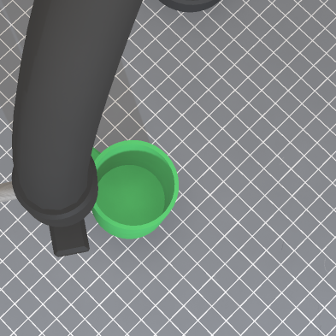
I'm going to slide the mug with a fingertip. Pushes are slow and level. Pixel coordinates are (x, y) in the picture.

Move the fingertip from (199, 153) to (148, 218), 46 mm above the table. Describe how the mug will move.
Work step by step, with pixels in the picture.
In the picture, it goes mostly down.
The center of mass is at (125, 189).
The push's line passes right of the center of mass.
Pushing down, right of the center of mass, turns it clockwise.
Answer: It slides, and turns clockwise by about 45° (seen from above).
